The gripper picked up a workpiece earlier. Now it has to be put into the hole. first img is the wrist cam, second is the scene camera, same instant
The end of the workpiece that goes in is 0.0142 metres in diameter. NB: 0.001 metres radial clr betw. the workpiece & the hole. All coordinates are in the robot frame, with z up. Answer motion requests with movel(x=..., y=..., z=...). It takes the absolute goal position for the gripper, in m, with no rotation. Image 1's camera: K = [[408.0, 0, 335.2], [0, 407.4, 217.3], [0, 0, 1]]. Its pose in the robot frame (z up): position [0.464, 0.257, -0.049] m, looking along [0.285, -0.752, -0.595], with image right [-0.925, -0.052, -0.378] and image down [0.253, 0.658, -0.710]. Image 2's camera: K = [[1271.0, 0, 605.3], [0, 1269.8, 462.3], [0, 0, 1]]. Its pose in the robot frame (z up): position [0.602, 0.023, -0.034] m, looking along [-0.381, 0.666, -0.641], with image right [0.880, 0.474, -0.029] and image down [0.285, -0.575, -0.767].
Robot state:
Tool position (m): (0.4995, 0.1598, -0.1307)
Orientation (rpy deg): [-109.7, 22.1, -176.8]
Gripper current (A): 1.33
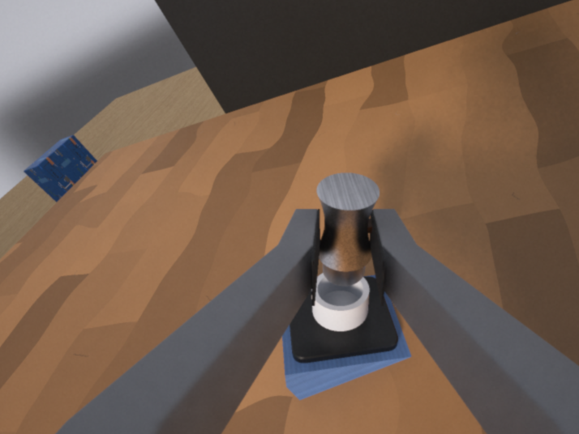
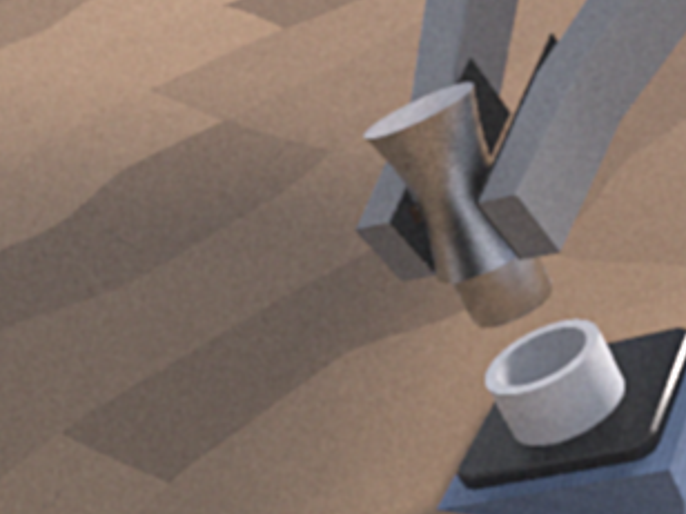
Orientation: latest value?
[-109.7, 22.1, -176.8]

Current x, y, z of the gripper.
(0.4995, 0.1598, -0.1307)

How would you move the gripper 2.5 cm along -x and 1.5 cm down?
movel(x=0.4745, y=0.1598, z=-0.1457)
